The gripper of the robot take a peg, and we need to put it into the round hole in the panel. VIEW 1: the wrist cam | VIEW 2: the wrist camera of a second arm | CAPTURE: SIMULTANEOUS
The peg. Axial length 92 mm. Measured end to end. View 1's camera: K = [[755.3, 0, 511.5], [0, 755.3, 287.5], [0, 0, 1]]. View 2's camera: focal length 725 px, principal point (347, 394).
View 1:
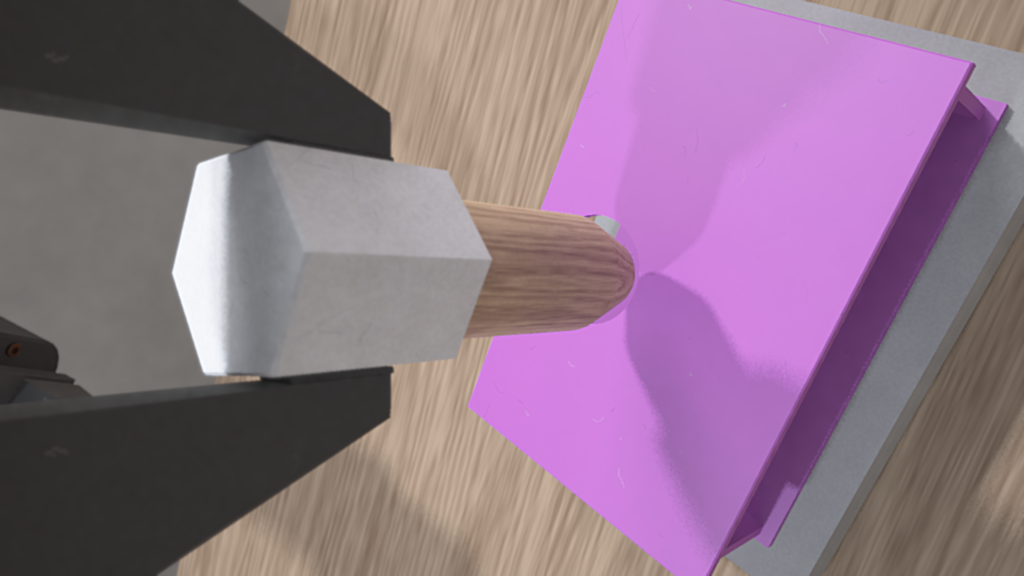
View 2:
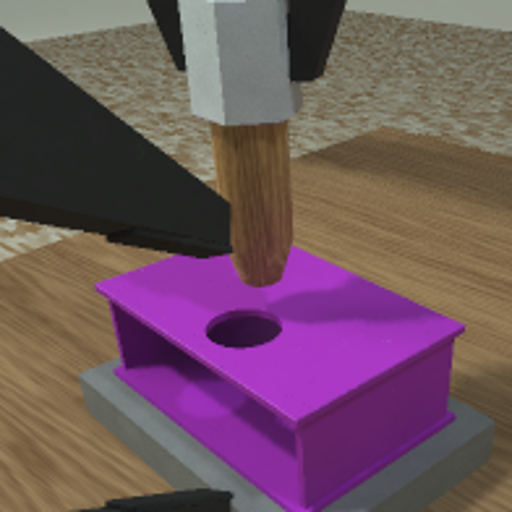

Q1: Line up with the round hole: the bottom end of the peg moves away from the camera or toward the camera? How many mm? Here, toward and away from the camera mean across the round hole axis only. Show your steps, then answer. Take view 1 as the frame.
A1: View 1: tip at (606, 273), round hole at (591, 269)
View 2: tip at (261, 277), round hole at (244, 327)
Let g be the gap along the axis, d the offset away from view 1's camera, and s the offset downward in view 1
s ≈ 0.9 mm
In view 1 it looks -3.3 mm out along the axis: 0.57 g + 0.82 d = -3.3
In view 2 it looks 17.9 mm out along the axis: 0.86 g - 0.43 d - 0.26 s = 17.9
Solving: g = 14.2 mm, d = -13.9 mm
So: away, 13.9 mm
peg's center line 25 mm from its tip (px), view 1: (538, 271)
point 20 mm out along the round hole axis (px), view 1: (543, 267)
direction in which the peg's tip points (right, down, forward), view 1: [0.65, 0.00, 0.76]
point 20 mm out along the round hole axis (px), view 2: (239, 278)
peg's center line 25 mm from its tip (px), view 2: (256, 212)
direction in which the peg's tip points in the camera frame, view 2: [0.00, 0.81, 0.59]
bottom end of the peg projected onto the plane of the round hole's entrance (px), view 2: (263, 311)
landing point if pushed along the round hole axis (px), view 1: (638, 274)
